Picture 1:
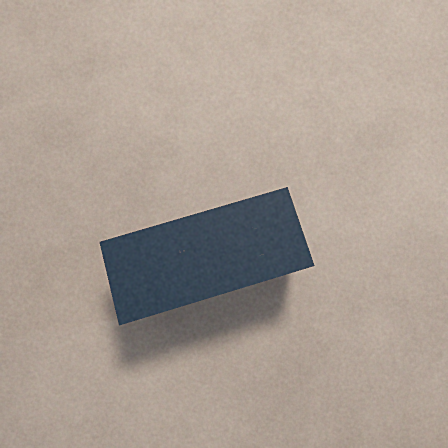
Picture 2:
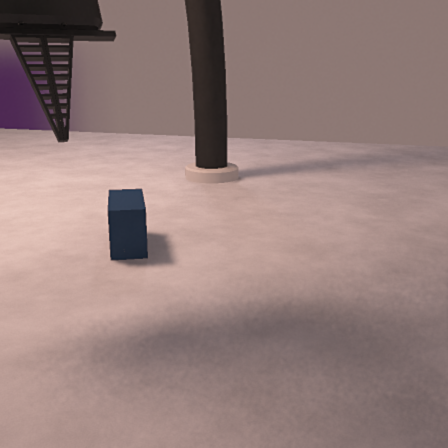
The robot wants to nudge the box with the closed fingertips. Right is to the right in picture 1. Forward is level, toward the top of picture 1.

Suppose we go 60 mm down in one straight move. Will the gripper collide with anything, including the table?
No.
